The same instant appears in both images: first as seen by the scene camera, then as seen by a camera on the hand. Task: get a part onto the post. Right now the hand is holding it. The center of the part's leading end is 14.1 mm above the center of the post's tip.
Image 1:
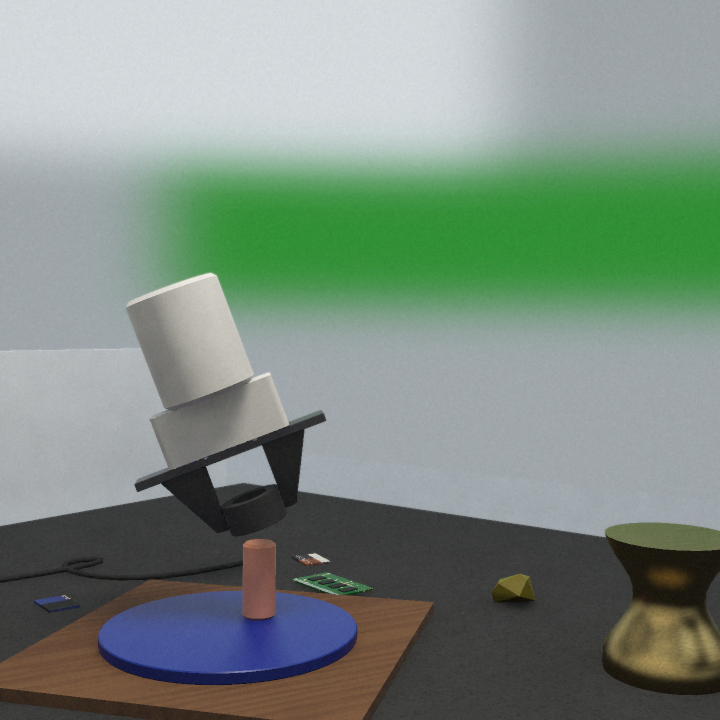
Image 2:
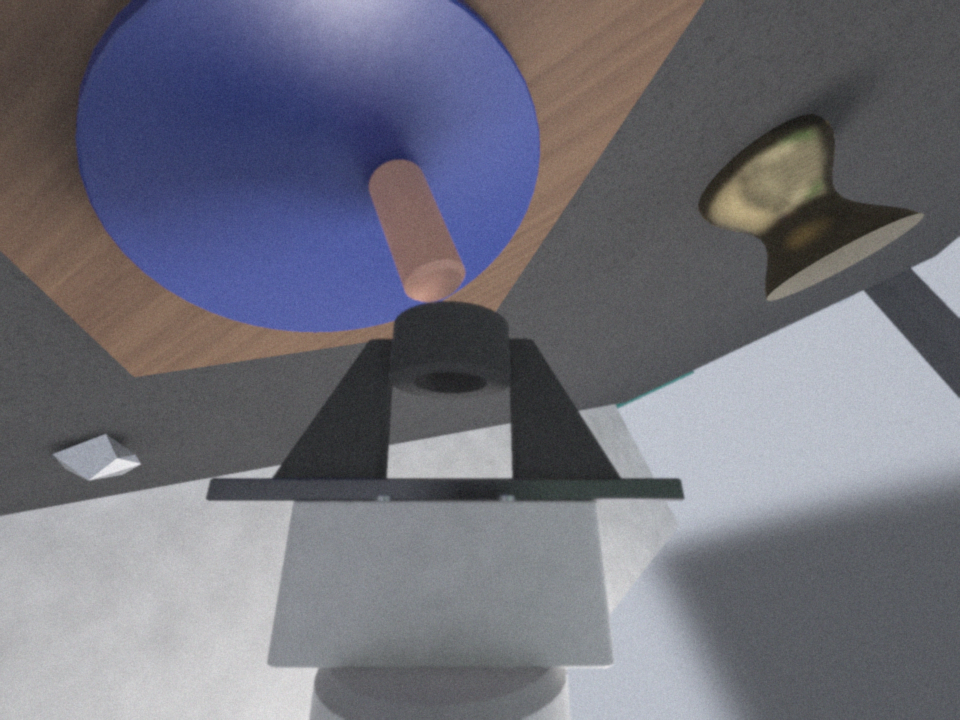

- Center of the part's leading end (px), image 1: [259, 523]
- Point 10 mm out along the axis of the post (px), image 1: [259, 527]
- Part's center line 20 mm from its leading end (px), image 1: [249, 496]
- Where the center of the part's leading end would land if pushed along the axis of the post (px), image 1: [259, 544]
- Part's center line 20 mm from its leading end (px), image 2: [450, 383]
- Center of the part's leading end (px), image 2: [451, 329]

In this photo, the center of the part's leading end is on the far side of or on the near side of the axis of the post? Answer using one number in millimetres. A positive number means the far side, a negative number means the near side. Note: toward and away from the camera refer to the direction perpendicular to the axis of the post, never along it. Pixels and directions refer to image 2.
7.2

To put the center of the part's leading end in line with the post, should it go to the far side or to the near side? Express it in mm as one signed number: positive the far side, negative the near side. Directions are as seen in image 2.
-7.2

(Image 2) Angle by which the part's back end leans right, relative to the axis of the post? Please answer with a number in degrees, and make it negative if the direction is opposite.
-20.5
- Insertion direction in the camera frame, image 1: [-0.01, 1.00, 0.04]
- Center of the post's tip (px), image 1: [259, 542]
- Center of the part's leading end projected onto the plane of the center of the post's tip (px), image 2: [439, 297]
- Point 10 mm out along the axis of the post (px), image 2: [446, 309]
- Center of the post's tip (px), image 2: [437, 286]
